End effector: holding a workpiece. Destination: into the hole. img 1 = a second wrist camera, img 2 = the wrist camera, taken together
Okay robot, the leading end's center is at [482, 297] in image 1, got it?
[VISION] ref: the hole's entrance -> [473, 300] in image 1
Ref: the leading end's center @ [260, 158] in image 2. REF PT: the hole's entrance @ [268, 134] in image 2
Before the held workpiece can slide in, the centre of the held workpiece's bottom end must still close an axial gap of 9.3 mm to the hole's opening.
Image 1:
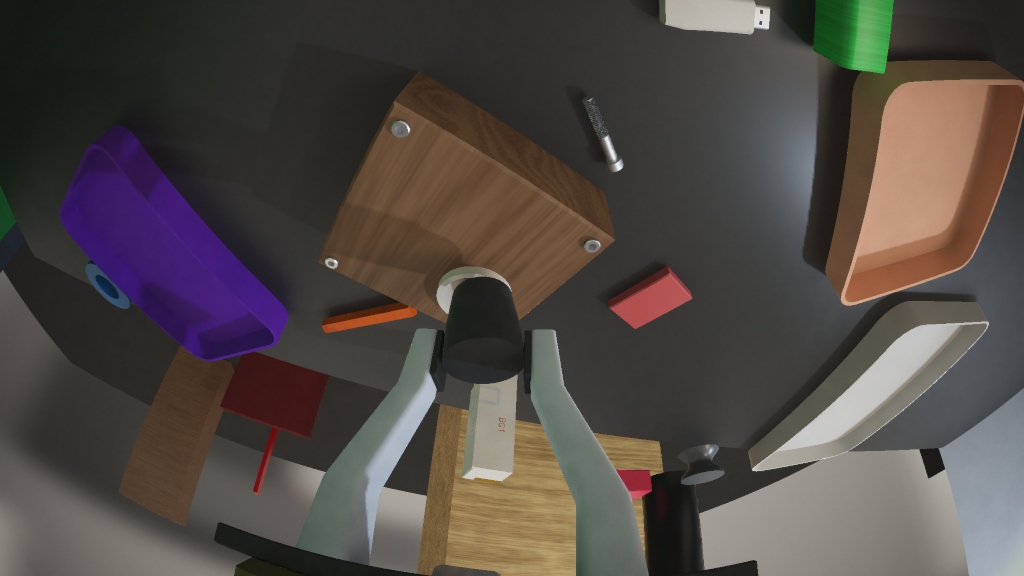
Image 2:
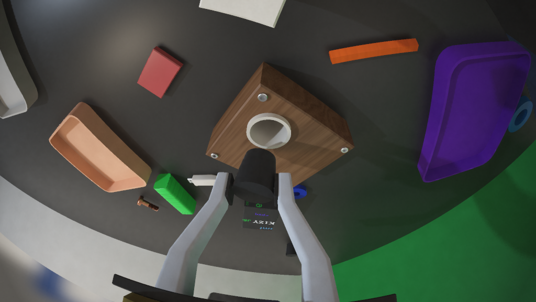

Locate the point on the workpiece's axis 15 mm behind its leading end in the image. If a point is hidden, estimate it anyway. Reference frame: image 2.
[255, 178]
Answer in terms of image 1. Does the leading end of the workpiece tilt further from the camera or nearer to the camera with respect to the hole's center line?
Further
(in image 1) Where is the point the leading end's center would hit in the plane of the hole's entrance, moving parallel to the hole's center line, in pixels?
[484, 277]
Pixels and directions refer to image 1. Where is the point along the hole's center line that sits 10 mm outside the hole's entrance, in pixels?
[470, 322]
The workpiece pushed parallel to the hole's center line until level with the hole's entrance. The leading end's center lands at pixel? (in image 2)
[261, 147]
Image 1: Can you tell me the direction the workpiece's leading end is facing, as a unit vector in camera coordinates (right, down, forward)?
[-0.07, -0.72, 0.69]
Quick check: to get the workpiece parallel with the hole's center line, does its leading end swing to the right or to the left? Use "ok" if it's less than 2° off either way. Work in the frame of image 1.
Right
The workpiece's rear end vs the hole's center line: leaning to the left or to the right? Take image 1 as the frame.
Right
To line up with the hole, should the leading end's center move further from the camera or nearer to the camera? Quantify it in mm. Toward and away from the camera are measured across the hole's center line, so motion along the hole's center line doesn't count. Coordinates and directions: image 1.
12.5 mm further
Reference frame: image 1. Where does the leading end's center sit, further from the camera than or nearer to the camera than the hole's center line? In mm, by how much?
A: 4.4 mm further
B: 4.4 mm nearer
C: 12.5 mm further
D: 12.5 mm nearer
D
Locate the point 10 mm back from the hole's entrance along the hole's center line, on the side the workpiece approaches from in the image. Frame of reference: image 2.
[267, 146]
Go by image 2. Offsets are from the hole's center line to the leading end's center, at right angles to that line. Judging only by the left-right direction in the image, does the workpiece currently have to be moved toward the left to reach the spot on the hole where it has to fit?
No
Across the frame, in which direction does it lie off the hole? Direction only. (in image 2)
left
